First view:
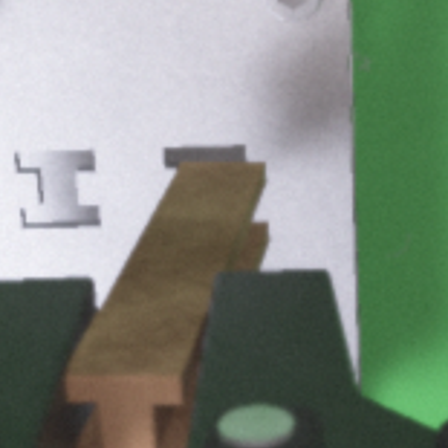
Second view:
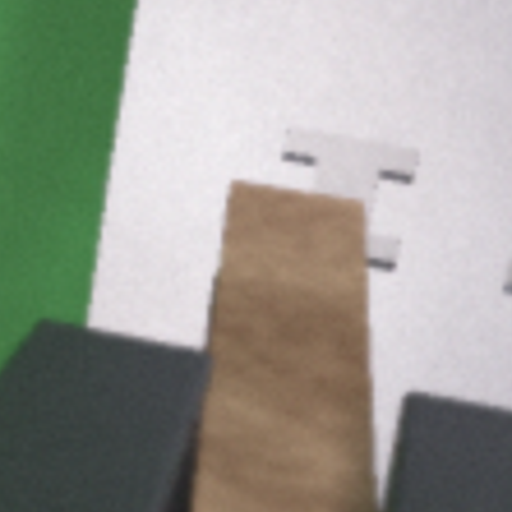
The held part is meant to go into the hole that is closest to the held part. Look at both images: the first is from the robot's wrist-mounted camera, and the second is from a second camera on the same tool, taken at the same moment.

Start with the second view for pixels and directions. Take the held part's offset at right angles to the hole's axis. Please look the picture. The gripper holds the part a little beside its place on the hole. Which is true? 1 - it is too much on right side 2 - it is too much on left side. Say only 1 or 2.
2
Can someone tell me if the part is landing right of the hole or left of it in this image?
It's landing left of it.
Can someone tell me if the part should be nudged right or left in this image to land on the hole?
It should be nudged right.
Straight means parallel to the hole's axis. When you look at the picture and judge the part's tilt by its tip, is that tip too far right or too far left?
The tip is too far left.
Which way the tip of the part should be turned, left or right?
It should be turned to the right.
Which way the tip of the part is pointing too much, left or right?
It points too much to the left.
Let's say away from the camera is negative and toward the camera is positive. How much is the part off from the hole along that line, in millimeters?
-1.2 mm
